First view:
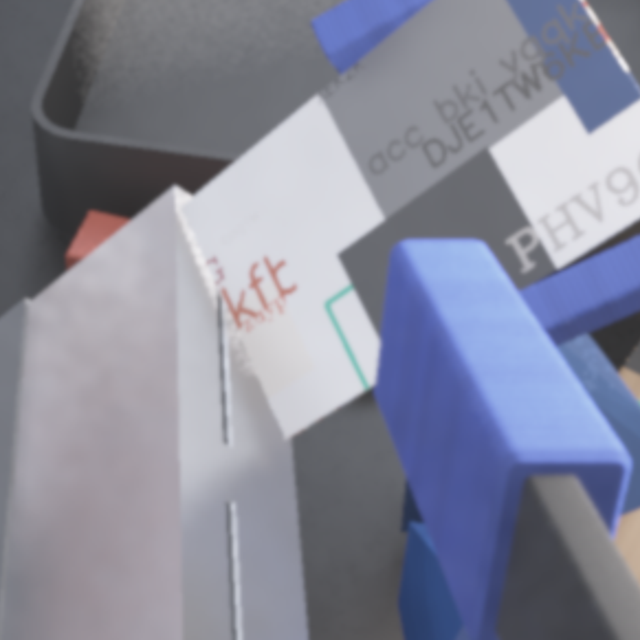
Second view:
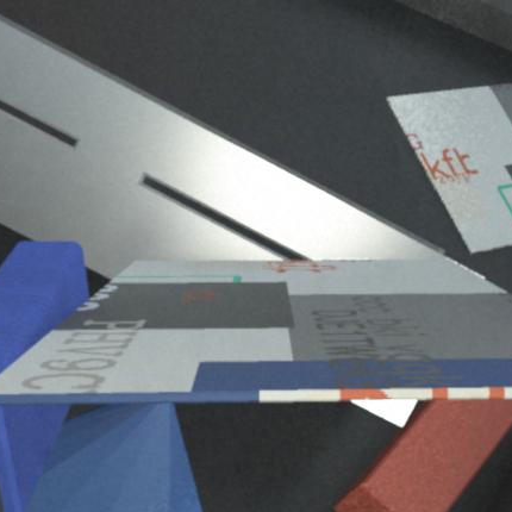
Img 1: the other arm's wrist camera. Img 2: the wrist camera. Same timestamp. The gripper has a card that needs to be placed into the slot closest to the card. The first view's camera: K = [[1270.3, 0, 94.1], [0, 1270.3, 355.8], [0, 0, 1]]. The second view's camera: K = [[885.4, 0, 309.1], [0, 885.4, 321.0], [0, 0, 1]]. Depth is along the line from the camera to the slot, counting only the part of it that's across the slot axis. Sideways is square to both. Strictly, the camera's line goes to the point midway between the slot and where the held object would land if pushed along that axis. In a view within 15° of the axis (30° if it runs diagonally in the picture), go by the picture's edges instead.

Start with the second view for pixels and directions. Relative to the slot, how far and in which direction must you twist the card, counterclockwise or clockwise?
Twist it 28° clockwise.
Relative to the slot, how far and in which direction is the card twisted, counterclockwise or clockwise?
It's twisted 28° counterclockwise.
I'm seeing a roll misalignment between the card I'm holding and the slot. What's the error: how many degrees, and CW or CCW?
28° CCW
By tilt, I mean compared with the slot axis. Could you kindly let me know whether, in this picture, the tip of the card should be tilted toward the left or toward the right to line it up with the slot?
The tip should be tilted toward the right.
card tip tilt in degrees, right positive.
-2
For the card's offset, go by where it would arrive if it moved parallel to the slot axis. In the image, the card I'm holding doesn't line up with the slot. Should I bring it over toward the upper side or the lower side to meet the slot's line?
upper
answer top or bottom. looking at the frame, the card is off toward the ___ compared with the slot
bottom
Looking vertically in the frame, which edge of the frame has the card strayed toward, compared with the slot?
The bottom edge
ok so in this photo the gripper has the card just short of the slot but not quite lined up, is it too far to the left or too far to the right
too far to the right
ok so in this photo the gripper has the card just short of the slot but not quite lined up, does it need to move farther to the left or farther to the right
farther to the left
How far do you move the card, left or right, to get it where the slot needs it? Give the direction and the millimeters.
2 mm left
